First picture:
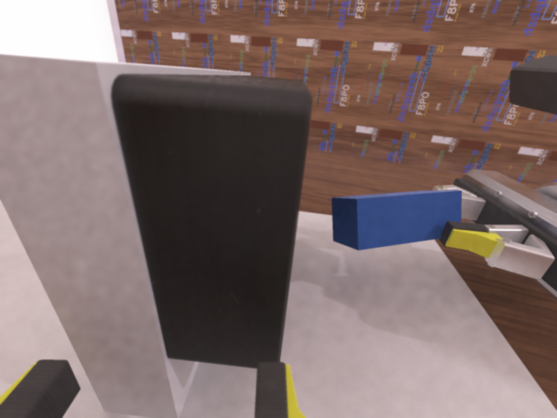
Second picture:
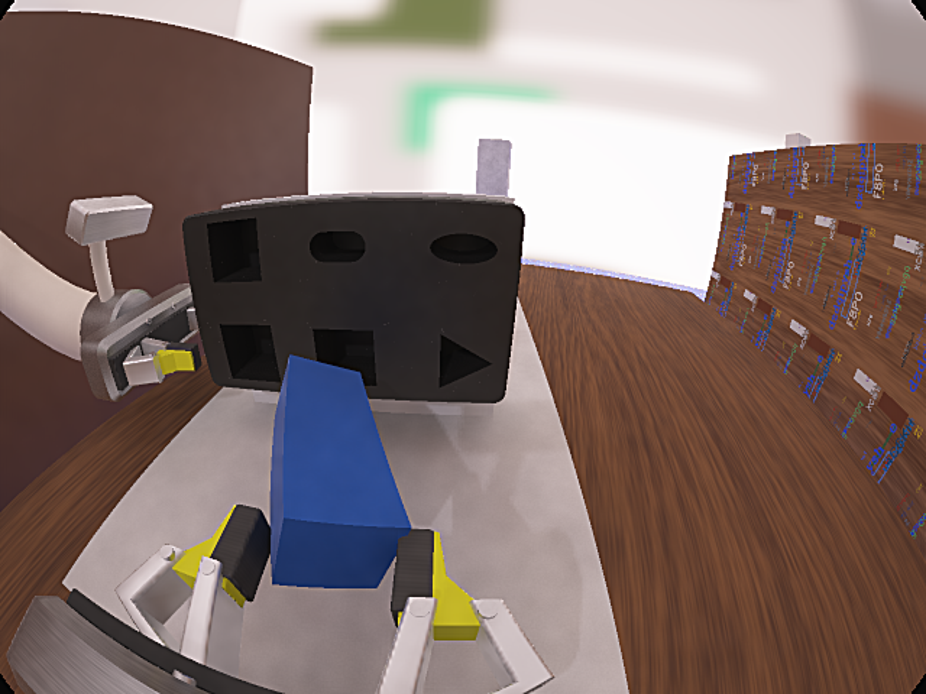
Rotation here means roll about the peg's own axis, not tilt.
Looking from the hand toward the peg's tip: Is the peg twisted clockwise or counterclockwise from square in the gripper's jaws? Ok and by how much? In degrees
23° clockwise
